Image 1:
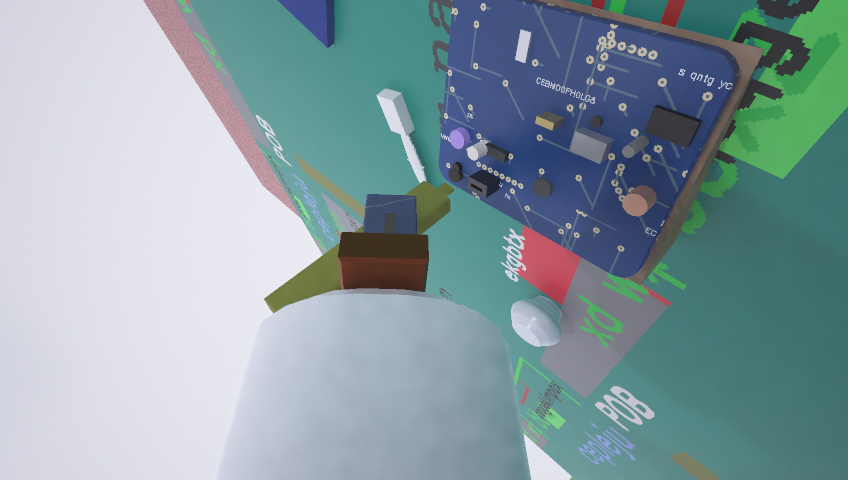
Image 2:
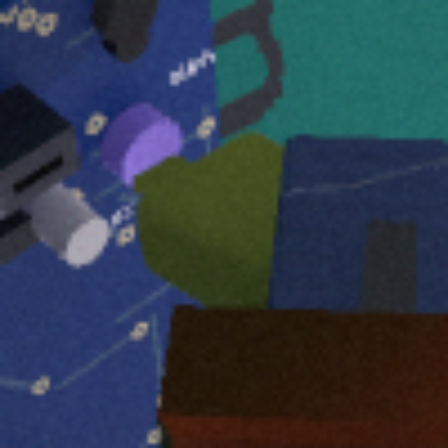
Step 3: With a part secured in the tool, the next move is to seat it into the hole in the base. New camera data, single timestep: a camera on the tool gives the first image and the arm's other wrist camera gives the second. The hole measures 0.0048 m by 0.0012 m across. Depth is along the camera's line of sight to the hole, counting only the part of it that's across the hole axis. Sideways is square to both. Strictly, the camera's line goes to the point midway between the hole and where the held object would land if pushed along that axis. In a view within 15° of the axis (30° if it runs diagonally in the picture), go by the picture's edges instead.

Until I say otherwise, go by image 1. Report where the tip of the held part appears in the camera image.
[449, 186]
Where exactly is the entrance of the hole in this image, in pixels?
[476, 187]
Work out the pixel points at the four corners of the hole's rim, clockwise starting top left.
[471, 183], [481, 189], [481, 192], [470, 186]
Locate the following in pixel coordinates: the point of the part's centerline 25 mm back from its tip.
[395, 227]
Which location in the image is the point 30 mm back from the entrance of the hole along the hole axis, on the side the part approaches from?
[413, 225]
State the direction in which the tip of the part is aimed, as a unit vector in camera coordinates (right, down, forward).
[0.71, -0.57, 0.41]
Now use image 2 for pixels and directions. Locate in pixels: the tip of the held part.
[153, 171]
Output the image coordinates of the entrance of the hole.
[39, 175]
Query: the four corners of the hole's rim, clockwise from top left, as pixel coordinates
[14, 185], [62, 154], [64, 165], [16, 196]
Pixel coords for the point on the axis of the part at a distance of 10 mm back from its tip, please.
[234, 218]
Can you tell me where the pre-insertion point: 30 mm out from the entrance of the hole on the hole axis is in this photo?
[294, 392]
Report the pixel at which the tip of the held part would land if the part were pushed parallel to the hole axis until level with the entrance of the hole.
[105, 132]
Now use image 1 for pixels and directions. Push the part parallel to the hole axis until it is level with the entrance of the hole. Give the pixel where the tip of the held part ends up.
[461, 179]
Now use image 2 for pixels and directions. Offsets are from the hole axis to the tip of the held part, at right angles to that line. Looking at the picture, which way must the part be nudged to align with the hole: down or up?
Down
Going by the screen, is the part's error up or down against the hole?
The error is up on the screen.
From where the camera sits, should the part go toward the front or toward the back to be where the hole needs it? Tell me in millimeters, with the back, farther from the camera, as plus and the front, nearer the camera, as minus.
-3.1 mm
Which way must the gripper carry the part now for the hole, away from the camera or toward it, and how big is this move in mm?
Toward the camera, 3.1 mm.
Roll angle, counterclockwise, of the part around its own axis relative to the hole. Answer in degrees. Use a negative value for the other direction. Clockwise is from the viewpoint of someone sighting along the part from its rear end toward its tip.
-4
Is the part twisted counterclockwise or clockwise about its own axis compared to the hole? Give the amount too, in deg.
4° clockwise
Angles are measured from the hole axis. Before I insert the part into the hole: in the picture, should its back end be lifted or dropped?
Dropped
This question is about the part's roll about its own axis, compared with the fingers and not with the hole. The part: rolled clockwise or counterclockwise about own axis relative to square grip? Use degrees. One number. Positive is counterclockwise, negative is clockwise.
0
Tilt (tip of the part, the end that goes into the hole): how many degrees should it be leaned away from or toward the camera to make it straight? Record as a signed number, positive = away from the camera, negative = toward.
-10°
